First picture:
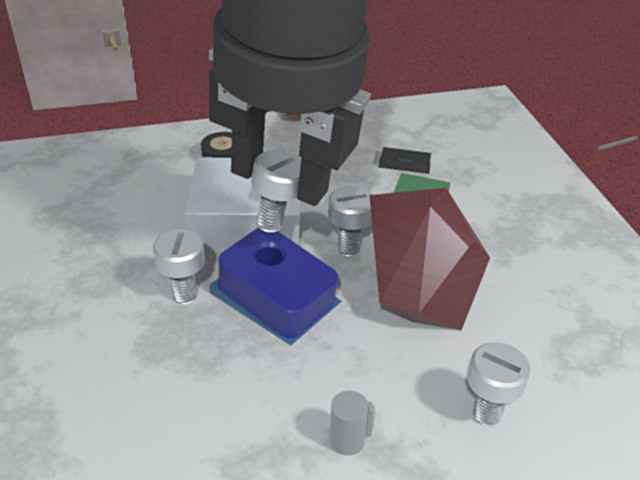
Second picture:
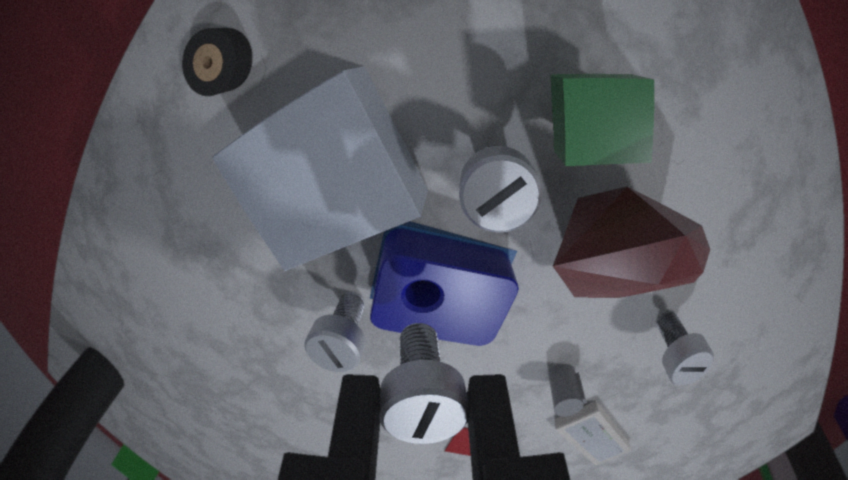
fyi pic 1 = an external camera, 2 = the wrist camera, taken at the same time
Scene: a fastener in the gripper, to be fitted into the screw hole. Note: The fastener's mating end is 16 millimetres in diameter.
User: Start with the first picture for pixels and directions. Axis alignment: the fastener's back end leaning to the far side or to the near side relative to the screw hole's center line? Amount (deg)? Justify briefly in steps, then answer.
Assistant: If it were straight, the fastener would be seen about 47° from end-on
It's seen about 50° from end-on
Its back end leans 50 - 47 = 3° to the far side, so its tip points to the near side
So: 3° to the far side

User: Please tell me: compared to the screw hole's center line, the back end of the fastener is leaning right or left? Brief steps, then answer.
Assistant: Tip at [268, 224]
30 mm back along its center line: [277, 185]
If it were straight, that would be at [271, 186]
The difference has a component of 5.2 px right
At about 1.74 px/mm, that's 5.2 / 1.74 = 3.0 mm
Its back end leans asin(3.0 / 30) = 6° that way, so its tip points left
So: Right
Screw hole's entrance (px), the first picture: [269, 253]
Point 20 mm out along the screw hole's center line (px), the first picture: [271, 231]
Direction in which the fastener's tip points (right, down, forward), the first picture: [-0.20, 0.74, 0.64]
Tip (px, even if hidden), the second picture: [418, 336]
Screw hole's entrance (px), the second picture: [422, 296]
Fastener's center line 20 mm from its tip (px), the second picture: [421, 369]
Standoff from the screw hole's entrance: 25.6 mm
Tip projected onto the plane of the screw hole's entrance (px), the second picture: [418, 298]
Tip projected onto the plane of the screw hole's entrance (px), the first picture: [266, 253]
